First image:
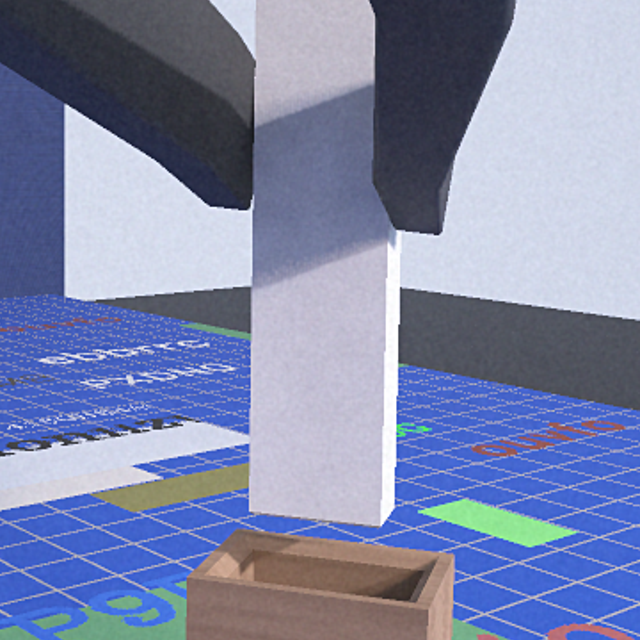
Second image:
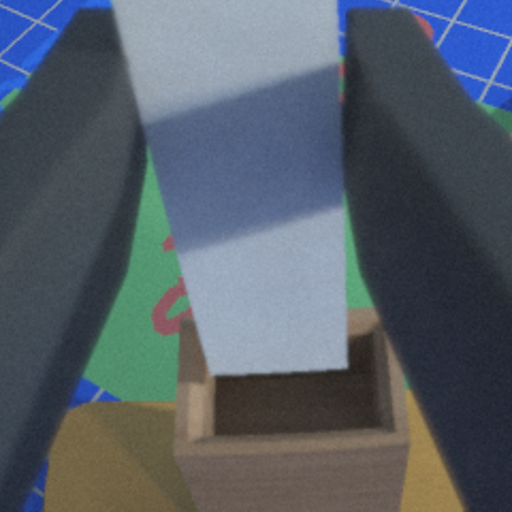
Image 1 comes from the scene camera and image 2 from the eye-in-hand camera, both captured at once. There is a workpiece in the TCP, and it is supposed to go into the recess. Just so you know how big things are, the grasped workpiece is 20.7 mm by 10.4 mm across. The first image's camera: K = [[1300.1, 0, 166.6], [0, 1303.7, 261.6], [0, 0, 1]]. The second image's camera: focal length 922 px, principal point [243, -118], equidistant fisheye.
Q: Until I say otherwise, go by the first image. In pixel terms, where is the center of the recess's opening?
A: [324, 565]
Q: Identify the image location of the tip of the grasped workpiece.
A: [321, 512]
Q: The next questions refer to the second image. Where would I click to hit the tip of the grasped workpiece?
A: [278, 344]
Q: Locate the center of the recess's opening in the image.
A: [289, 380]
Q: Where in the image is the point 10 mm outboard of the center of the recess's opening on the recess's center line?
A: [286, 352]
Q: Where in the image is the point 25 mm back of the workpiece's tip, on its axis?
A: [266, 259]
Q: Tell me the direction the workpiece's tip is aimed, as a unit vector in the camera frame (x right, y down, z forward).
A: [0.09, 0.83, 0.55]
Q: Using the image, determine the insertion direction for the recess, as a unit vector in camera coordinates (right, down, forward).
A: [0.09, 0.83, 0.55]
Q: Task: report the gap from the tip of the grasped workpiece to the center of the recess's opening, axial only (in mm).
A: 7 mm
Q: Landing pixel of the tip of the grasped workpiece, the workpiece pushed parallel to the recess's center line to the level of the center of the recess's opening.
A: [281, 365]
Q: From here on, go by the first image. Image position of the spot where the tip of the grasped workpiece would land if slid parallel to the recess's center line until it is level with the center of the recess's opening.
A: [320, 558]
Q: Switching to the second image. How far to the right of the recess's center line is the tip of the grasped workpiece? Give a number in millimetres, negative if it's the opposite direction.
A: -1
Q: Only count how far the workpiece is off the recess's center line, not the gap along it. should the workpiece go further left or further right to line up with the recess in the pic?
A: further right
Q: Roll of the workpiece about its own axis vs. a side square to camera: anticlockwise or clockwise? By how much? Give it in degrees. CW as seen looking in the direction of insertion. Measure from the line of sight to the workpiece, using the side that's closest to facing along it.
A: Clockwise, 6°
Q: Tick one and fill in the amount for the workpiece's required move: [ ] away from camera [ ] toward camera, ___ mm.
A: Toward camera, 3 mm
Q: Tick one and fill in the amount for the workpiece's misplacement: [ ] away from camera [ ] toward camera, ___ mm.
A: Away from camera, 3 mm
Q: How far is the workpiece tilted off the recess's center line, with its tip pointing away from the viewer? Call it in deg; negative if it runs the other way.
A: 0
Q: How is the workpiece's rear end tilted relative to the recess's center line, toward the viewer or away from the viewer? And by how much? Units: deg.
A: 0°
